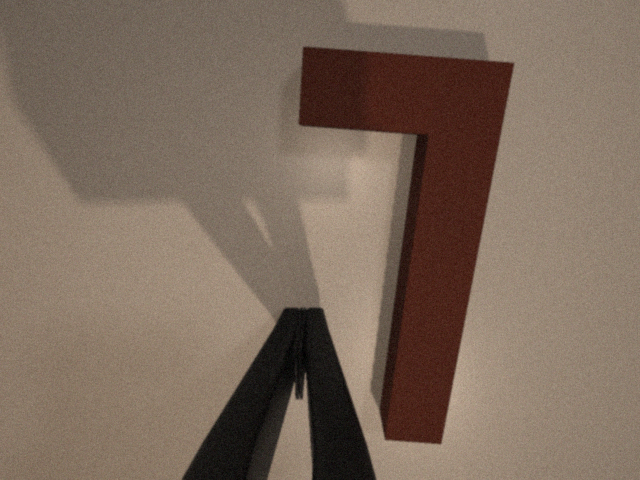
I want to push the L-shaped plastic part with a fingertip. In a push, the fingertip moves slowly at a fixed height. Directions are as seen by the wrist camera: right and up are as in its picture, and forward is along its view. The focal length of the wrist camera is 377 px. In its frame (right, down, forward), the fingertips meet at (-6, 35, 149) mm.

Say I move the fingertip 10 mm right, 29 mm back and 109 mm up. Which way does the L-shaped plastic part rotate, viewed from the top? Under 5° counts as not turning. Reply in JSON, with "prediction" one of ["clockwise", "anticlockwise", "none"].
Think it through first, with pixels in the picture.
The push goes from (303, 329) to (330, 7).
In the picture, it goes mostly up.
The center of mass is at (419, 232).
The push's line passes left of the center of mass.
Pushing up, left of the center of mass, turns it clockwise.
Answer: {"prediction": "clockwise"}
